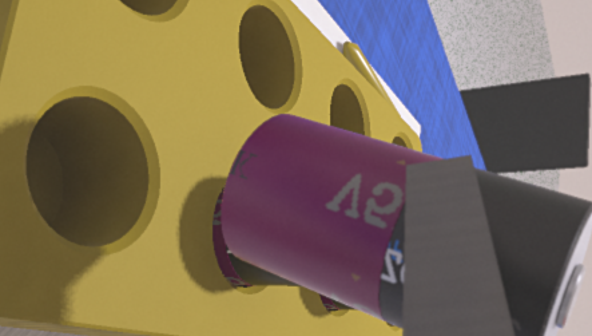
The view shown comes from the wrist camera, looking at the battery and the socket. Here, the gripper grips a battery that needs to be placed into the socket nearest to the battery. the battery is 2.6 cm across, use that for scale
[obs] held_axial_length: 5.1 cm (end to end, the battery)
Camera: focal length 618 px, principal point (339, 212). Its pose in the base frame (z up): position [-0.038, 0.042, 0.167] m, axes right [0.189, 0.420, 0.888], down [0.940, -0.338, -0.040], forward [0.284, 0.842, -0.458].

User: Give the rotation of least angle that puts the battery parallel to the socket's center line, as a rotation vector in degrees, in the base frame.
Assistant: [-6, -19, 0]
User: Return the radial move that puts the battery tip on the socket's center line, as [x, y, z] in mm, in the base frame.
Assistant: [-7.4, -7.2, 0.0]
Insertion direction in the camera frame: [-0.89, 0.04, 0.46]
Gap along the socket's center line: 30.1 mm
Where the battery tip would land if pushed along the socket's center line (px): (139, 197)
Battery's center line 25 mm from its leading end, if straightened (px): (407, 178)
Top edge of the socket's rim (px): (91, 95)
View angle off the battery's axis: 58°
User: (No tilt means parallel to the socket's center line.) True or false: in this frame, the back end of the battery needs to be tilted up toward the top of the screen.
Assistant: True
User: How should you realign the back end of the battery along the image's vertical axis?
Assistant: Tilt it up
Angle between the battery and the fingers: 60°
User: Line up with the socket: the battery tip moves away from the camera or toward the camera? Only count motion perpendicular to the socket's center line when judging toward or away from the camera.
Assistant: Toward
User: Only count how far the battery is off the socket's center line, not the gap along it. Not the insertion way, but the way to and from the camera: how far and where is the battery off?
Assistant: 8.7 mm too far from the camera
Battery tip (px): (269, 188)
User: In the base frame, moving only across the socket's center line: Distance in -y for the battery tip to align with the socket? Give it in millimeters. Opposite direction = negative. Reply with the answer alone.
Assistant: 7.2
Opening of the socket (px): (100, 171)
